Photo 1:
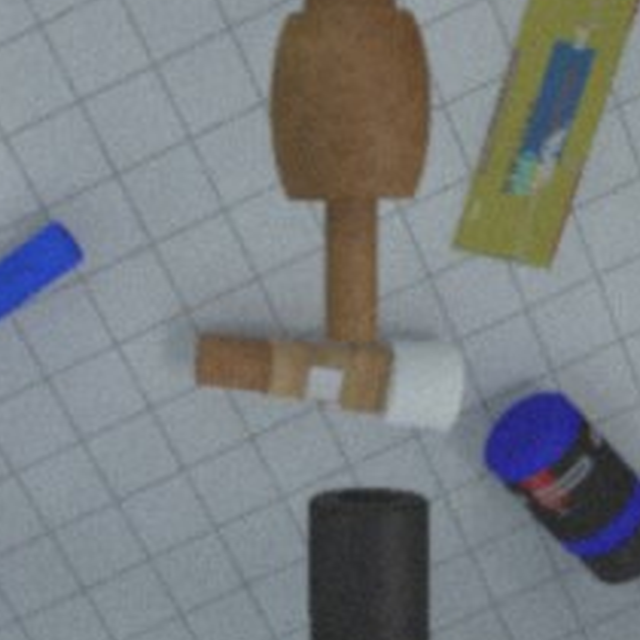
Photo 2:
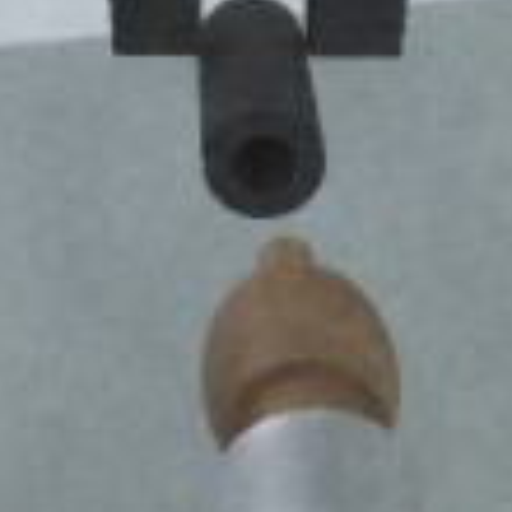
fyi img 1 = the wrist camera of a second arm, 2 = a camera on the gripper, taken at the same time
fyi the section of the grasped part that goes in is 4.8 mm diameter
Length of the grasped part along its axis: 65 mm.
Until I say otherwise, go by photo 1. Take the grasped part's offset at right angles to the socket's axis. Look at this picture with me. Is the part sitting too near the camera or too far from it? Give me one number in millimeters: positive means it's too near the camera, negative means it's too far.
-2.9 mm
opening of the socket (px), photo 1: (368, 497)
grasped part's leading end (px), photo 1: (351, 339)
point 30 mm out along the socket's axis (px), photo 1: (366, 160)
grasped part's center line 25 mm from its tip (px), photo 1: (349, 60)
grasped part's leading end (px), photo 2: (284, 261)
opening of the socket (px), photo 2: (264, 163)
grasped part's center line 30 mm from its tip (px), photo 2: (307, 439)
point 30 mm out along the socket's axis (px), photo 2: (281, 312)
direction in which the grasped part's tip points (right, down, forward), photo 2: [0.01, -0.34, 0.94]
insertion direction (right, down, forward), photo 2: [0.01, -0.34, 0.94]
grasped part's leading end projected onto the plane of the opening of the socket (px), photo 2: (276, 195)
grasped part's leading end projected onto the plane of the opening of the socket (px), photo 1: (352, 491)
